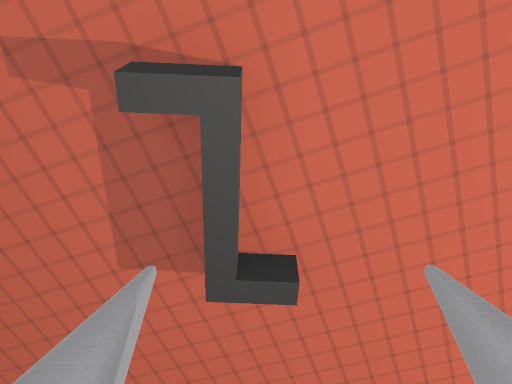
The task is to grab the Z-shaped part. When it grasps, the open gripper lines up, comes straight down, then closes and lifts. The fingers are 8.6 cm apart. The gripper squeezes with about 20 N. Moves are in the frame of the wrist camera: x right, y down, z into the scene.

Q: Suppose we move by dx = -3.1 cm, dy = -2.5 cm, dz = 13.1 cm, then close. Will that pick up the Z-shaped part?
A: Yes
